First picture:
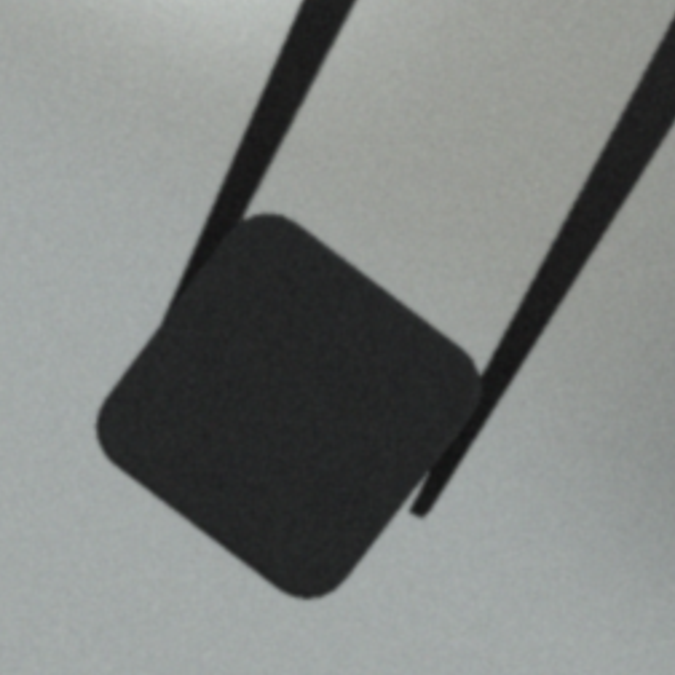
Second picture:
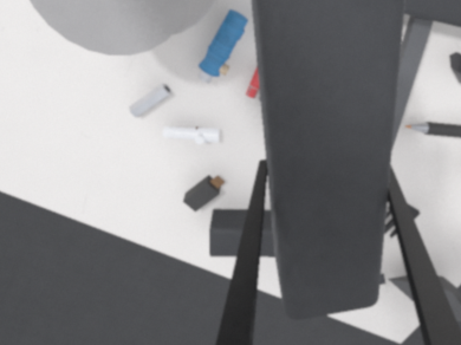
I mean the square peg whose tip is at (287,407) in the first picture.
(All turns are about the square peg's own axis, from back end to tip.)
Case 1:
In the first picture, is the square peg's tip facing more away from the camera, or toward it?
toward
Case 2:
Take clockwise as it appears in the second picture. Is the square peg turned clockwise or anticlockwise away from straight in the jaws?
anticlockwise
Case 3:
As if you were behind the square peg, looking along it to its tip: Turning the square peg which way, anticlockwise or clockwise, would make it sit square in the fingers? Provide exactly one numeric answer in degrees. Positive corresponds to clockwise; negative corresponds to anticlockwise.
9
